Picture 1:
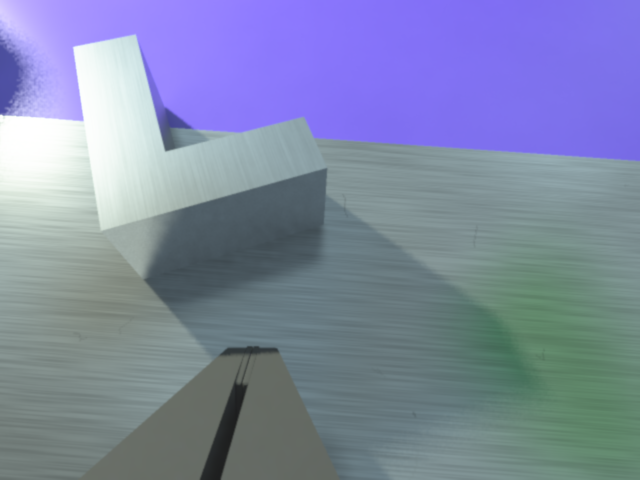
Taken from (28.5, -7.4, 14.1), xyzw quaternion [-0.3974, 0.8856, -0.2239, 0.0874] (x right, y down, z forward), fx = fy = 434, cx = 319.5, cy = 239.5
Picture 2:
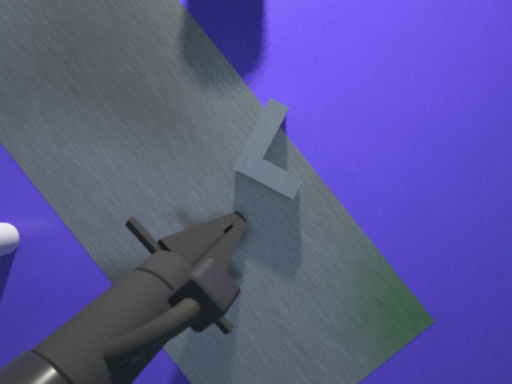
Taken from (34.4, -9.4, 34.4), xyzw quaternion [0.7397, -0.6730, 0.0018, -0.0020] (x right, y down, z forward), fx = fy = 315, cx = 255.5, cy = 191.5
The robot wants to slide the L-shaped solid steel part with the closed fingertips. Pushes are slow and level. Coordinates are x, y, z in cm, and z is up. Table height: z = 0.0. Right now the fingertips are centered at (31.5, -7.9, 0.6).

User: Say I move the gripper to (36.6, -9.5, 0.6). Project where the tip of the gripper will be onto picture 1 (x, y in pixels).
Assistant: (201, 228)

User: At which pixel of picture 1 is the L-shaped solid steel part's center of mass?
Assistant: (179, 167)

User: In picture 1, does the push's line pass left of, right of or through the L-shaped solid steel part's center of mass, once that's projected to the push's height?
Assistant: Through it

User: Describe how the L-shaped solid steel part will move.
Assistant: It slides along with almost no turn.

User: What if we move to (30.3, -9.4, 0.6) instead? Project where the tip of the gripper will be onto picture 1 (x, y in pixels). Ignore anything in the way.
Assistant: (320, 367)
